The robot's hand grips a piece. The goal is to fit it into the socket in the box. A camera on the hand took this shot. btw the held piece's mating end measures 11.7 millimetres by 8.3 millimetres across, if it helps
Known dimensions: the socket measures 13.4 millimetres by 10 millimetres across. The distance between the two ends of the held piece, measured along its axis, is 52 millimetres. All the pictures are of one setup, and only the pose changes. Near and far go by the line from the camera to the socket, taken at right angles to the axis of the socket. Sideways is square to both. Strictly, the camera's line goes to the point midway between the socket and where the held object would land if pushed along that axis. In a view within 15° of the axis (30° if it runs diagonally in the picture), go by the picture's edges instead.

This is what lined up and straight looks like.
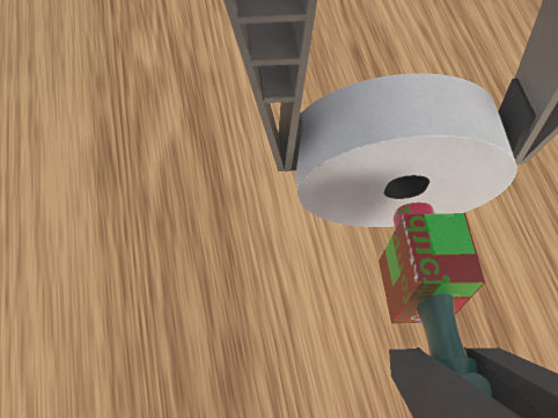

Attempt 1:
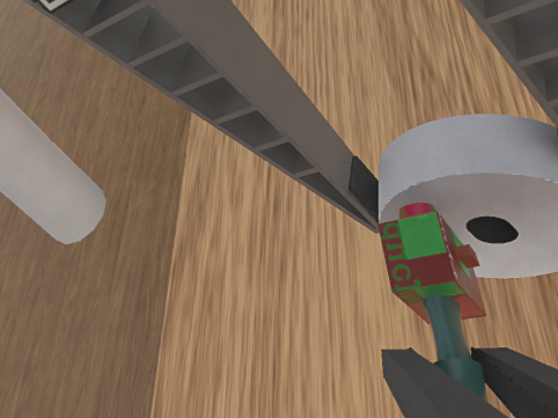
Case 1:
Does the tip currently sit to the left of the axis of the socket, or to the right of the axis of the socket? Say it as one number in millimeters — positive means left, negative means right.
15.6

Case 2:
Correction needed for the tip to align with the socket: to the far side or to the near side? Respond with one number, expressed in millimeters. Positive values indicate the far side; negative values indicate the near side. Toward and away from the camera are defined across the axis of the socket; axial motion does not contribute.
13.2

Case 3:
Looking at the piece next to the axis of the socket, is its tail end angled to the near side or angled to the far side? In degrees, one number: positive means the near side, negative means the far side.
-9
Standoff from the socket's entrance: 3.1 mm

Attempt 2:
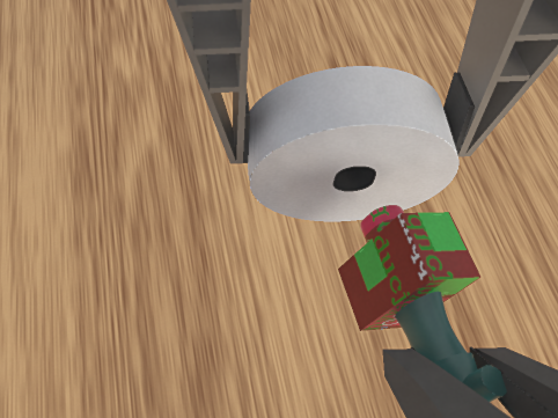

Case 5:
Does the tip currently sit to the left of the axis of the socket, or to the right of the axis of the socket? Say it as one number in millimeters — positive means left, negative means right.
-4.1
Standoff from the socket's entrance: 10.2 mm

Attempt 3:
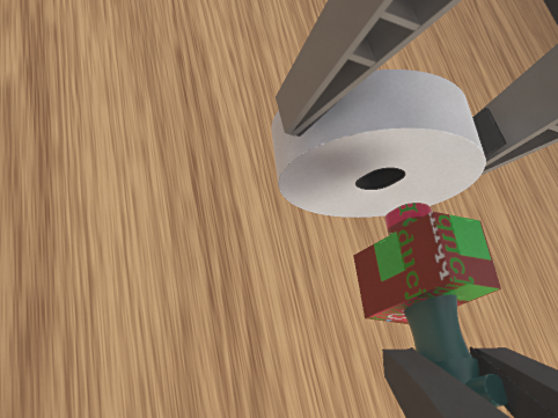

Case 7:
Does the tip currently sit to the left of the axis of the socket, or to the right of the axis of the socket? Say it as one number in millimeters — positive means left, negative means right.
-4.4

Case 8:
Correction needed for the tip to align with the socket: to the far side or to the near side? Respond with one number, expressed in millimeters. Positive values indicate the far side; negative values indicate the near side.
5.2

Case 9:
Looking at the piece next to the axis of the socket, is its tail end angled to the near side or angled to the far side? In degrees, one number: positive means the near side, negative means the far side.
0
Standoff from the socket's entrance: 11.5 mm

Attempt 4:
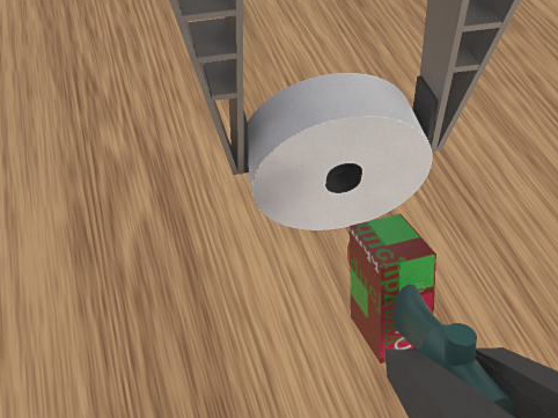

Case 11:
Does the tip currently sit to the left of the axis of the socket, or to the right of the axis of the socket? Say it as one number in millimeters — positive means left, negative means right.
1.8

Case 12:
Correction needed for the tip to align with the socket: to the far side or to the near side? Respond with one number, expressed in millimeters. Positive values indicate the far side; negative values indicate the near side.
2.6

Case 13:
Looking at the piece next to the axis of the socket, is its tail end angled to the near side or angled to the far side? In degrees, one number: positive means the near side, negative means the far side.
15
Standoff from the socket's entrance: 23.3 mm

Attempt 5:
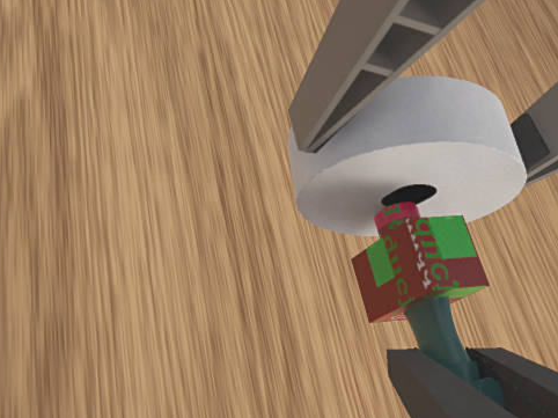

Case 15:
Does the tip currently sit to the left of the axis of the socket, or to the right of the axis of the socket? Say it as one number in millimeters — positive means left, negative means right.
3.8

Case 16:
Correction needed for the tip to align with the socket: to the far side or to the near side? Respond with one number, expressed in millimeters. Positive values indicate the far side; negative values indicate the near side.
-3.4

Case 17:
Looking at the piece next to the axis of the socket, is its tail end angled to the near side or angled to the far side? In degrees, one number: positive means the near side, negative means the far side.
-6
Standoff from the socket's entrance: 1.6 mm

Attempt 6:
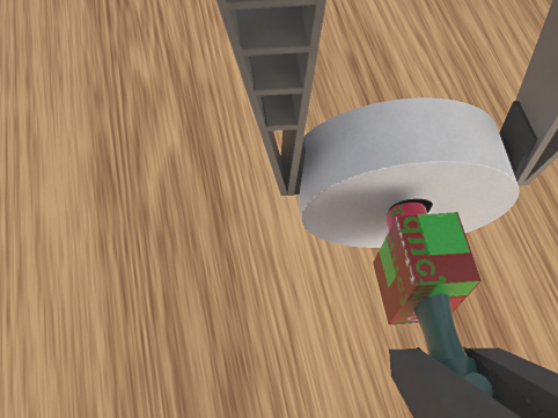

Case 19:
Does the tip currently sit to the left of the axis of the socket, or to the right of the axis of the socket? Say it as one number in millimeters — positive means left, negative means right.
1.1

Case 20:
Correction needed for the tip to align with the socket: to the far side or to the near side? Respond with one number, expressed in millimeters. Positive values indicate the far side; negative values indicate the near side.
4.3
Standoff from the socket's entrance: 2.0 mm

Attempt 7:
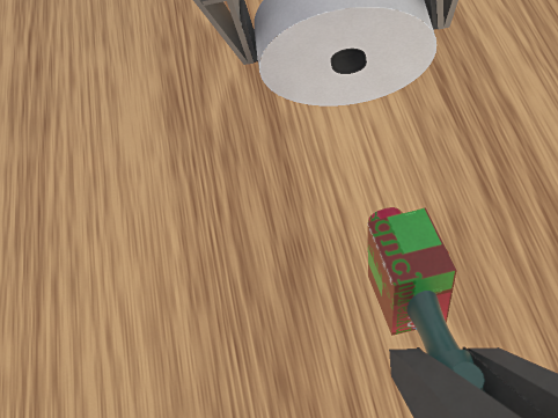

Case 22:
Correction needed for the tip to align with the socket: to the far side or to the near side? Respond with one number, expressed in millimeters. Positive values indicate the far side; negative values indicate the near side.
7.2

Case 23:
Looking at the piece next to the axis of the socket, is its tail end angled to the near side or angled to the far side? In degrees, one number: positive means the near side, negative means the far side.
4
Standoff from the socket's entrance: 51.0 mm
